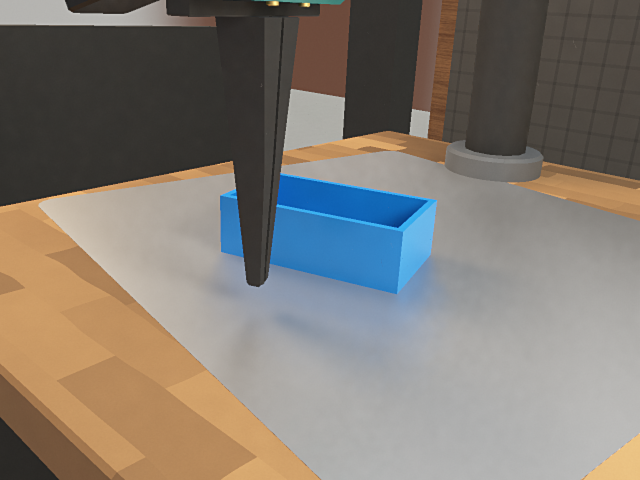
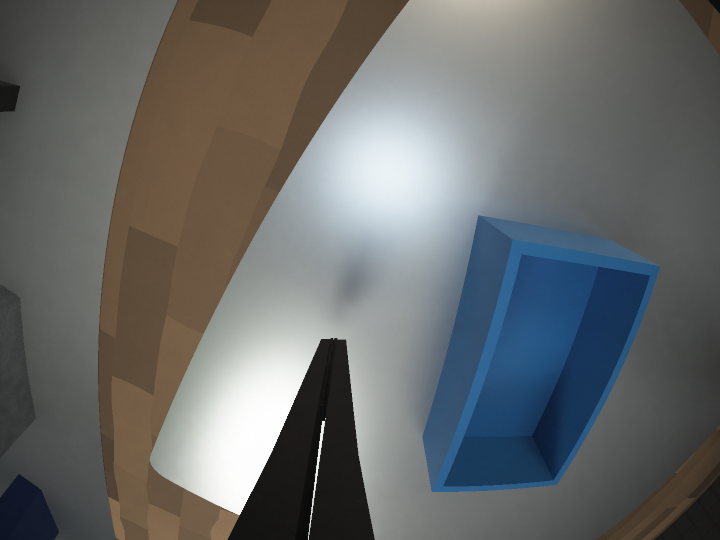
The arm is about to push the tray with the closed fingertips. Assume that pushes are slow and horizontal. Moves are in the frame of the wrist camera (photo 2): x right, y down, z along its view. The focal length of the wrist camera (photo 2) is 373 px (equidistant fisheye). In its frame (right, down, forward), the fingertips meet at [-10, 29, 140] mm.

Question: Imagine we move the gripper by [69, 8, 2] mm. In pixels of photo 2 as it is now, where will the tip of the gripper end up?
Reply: [503, 358]

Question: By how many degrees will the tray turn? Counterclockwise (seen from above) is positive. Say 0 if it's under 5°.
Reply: 0
